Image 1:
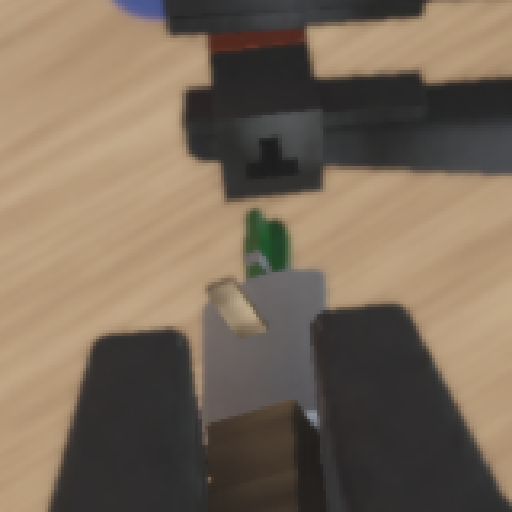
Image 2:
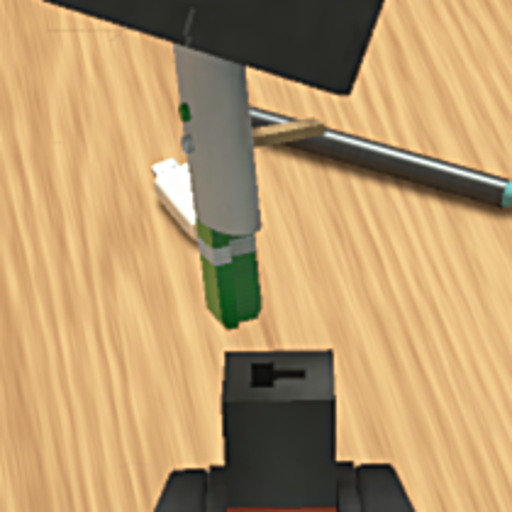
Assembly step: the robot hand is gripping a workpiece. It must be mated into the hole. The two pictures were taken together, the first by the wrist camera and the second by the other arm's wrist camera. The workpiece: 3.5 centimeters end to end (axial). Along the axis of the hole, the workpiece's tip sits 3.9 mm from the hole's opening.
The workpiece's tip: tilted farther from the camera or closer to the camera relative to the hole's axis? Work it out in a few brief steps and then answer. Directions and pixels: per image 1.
If it were straight, the workpiece would be seen about 41° from end-on
It's seen about 45° from end-on
Its tail end leans 45 - 41 = 4° farther from the camera, so its tip points closer to the camera
=> Closer
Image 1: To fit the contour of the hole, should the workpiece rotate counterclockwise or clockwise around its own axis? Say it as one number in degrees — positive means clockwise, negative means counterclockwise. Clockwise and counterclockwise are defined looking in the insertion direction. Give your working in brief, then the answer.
Across its tip, its midline runs from [245, 223] to [276, 212]
Matched to the hole, that would run from [244, 219] to [277, 217]
So it's rolled about 21° counterclockwise
=> 21
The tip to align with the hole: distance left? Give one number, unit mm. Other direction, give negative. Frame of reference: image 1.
-1.5
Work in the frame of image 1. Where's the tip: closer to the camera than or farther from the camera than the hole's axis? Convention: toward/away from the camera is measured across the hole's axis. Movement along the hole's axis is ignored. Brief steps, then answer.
Image 1: tip at [260, 218], hole at [271, 157]
Image 2: tip at [238, 321], hole at [278, 374]
Let g be the gap along the axis, d the offset away from image 1's camera, and s the offset to the right in image 1
s ≈ -1.5 mm
In image 1 it looks 4.7 mm out along the axis: 0.63 g + 0.77 d + 0.01 s = 4.7
In image 2 it looks 4.1 mm out along the axis: 0.89 g - 0.01 d - 0.45 s = 4.1
Solving: g = 3.9 mm, d = 2.9 mm
=> Farther
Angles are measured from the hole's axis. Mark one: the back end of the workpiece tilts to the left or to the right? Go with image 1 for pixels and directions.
left
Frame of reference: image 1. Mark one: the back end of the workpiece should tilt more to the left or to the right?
right
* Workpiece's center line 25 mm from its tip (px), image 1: [268, 472]
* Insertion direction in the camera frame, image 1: [-0.07, -0.75, 0.66]
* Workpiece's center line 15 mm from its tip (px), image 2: [215, 122]
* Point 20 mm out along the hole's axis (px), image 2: [270, 114]
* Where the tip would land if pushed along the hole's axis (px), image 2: [240, 367]
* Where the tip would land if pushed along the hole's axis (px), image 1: [257, 187]
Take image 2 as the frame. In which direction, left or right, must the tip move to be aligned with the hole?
Right
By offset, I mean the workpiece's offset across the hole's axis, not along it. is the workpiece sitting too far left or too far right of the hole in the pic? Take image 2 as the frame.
too far left
